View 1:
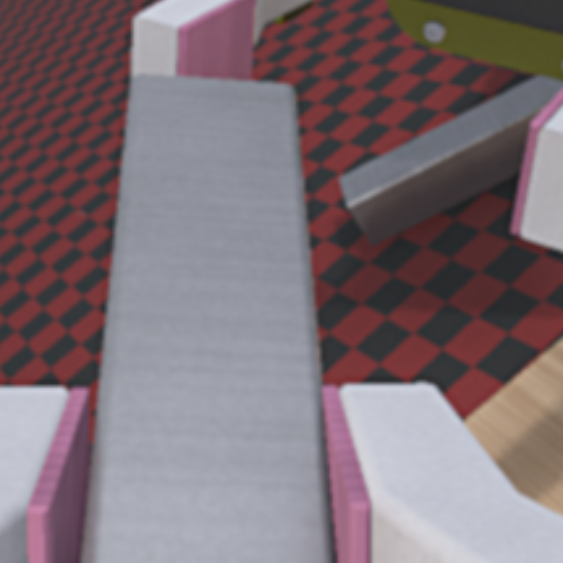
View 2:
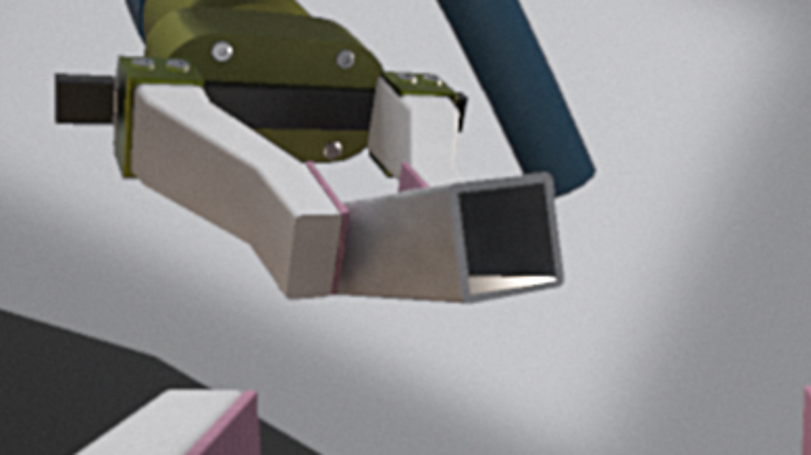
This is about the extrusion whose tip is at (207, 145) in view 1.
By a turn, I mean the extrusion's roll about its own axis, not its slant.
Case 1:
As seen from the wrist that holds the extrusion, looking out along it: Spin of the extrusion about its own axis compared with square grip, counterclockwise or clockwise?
Clockwise

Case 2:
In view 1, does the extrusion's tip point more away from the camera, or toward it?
Away
